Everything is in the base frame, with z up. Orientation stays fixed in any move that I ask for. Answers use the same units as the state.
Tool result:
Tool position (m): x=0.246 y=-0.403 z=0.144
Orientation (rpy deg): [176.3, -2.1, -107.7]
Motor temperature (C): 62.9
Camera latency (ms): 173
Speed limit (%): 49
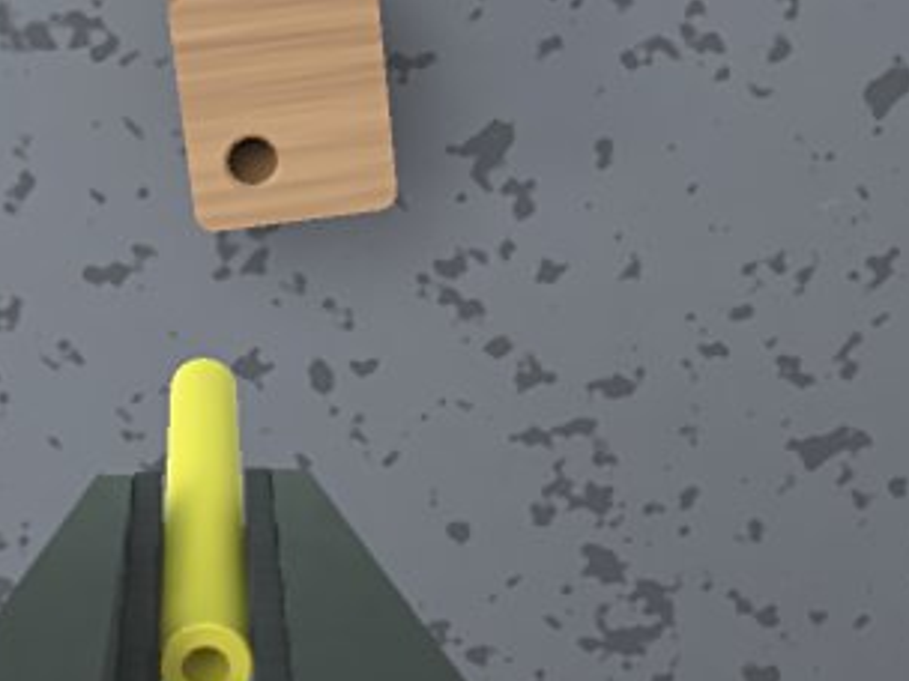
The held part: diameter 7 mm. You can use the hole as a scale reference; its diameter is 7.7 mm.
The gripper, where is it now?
x=0.246 y=-0.403 z=0.144
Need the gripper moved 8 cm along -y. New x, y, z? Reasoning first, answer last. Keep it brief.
Now at x=0.246 y=-0.403 z=0.144
Move by x=0.000 y=-0.080 z=0.000
x: 0.246 + 0.000 = 0.246
y: -0.403 - 0.080 = -0.483
z: 0.144 + 0.000 = 0.144
Answer: x=0.246 y=-0.483 z=0.144
